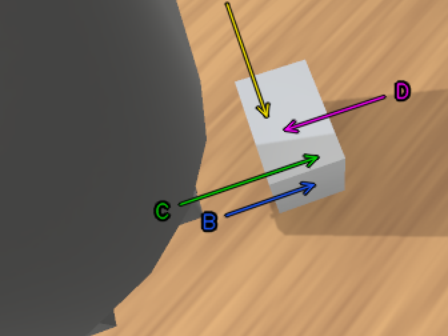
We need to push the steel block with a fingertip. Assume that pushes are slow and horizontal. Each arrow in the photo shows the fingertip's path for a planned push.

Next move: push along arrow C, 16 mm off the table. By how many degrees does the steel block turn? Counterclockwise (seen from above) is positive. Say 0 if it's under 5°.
27

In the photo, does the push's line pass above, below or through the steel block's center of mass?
Below it

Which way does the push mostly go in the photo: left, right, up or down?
right
